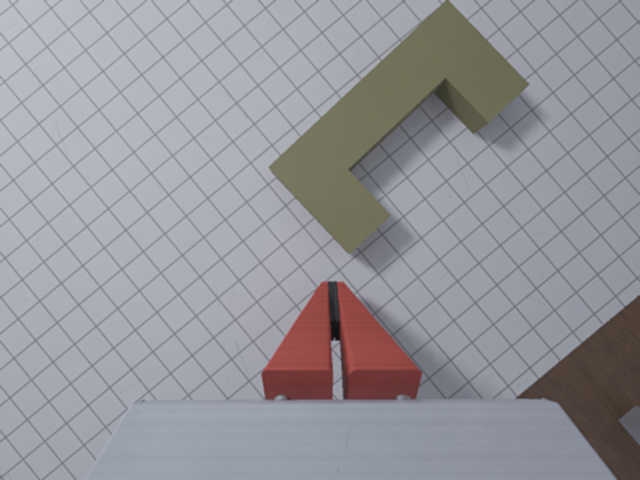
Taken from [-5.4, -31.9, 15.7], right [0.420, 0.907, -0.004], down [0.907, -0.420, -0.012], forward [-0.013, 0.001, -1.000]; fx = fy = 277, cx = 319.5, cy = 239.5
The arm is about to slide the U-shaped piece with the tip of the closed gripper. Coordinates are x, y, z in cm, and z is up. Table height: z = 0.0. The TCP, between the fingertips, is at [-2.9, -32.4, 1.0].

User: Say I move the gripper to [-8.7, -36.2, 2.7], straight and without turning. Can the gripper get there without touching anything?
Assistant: Yes

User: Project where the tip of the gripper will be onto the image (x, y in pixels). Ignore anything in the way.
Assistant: [209, 218]

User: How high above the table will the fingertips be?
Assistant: 2.7 cm

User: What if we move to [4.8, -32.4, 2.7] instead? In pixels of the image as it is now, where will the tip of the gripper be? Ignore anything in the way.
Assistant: [403, 447]

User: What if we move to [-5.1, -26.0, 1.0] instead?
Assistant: [424, 203]

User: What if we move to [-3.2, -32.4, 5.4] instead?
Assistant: [334, 304]

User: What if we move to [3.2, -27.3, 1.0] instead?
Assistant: [468, 356]

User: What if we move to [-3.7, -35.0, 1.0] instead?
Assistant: [281, 298]

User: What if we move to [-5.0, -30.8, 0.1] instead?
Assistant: [341, 242]
